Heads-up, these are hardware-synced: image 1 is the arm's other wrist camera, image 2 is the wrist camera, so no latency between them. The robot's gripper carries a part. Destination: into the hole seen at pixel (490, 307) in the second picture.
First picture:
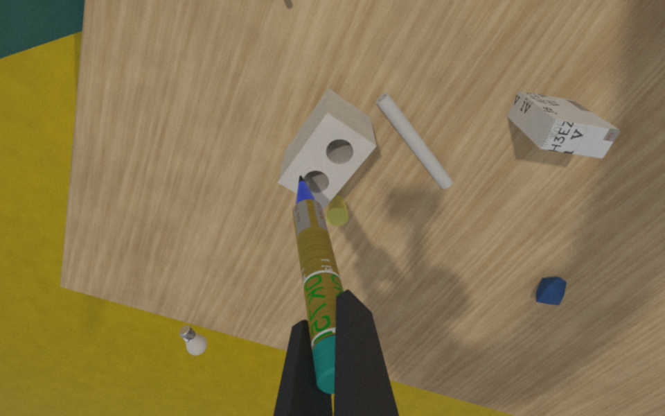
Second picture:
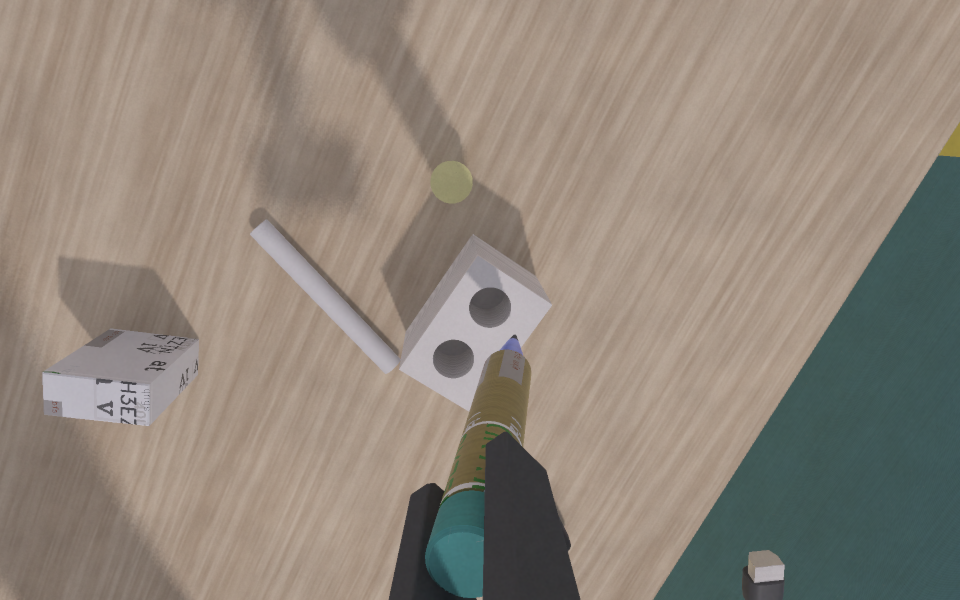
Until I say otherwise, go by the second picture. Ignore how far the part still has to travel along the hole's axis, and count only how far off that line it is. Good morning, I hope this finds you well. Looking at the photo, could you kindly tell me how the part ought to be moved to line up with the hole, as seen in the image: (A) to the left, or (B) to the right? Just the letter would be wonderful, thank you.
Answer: A
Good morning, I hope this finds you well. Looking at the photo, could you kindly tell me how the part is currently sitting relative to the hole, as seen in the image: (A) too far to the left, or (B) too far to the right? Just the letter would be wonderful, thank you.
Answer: B
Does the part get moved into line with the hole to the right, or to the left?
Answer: left
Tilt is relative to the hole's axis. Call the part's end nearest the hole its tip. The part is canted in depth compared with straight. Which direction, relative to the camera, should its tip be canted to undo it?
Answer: Toward the camera
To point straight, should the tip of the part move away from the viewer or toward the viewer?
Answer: toward
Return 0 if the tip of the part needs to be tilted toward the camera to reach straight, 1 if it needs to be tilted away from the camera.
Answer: 0
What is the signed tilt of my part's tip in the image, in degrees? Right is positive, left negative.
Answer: 9°
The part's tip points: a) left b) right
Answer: b
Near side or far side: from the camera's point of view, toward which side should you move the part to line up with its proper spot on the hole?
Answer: Near side
